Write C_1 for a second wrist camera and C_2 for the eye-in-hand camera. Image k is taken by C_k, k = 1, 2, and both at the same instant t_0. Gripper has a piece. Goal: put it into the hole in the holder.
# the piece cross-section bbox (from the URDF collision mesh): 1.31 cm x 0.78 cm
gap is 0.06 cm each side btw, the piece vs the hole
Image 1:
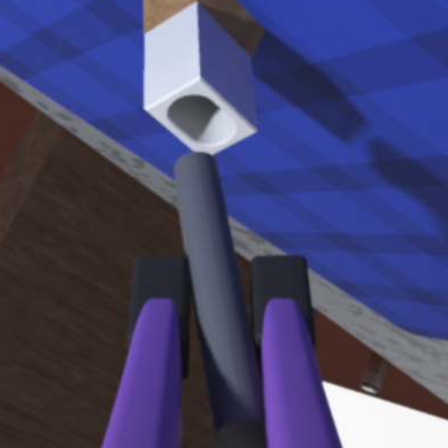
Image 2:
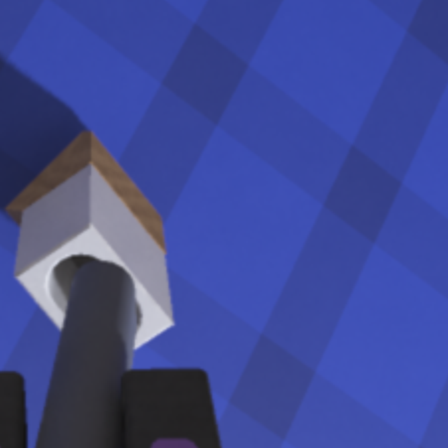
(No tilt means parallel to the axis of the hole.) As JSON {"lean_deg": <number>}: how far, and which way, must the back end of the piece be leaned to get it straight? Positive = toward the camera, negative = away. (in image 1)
{"lean_deg": -3}
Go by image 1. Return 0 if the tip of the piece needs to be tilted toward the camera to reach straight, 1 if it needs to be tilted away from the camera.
0
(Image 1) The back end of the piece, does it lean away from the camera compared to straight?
No
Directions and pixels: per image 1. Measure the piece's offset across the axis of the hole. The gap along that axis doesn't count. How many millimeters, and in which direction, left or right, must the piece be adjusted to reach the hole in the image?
1 mm, right
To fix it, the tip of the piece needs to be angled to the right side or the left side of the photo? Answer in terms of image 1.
It needs to be angled to the right side.
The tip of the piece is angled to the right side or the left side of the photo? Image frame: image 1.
It is angled to the left side.
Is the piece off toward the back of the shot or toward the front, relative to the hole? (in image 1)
Toward the back
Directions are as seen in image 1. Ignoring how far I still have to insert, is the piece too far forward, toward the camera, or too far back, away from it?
It's too far back.
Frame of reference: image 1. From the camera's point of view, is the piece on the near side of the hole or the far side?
The far side.
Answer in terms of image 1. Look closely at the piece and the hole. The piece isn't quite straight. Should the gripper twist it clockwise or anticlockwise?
anticlockwise
